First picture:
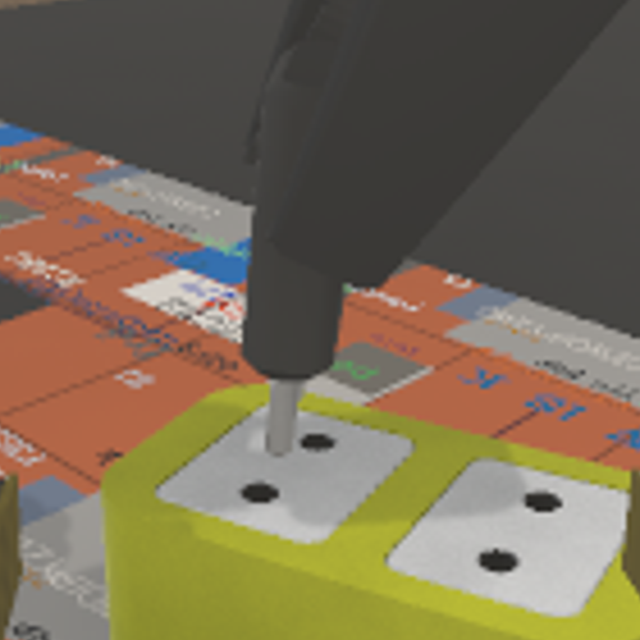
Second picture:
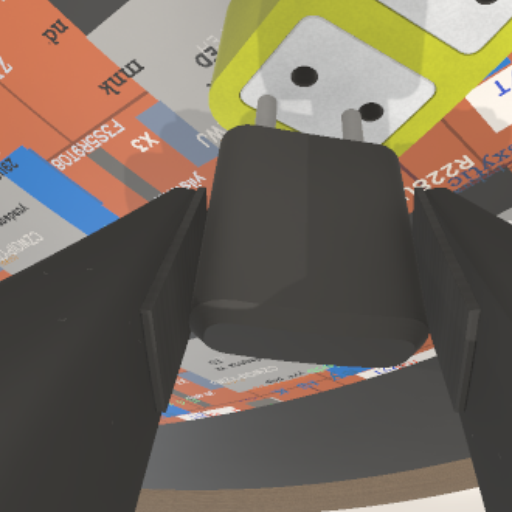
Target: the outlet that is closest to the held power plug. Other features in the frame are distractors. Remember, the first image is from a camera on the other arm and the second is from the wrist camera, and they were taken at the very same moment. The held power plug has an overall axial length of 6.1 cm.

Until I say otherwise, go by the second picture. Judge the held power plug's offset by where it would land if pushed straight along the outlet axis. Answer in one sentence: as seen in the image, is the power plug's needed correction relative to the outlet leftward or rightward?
Its needed correction is rightward.
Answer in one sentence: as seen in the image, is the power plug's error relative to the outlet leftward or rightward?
Its error is leftward.
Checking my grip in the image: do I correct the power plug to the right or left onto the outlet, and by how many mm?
Right, 6.6 mm
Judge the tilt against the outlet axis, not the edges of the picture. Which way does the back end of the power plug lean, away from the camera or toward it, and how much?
Toward the camera, 5 degrees.
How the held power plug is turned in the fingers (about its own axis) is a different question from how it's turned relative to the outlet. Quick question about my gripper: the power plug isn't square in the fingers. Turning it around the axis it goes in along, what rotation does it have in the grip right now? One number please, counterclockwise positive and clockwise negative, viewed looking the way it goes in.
-12°
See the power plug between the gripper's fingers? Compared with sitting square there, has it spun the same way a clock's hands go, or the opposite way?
It has spun the same way as a clock's hands, by 12°.
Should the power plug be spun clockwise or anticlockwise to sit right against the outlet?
clockwise
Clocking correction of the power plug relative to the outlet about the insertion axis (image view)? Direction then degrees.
CW 23 deg
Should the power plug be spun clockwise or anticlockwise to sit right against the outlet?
clockwise
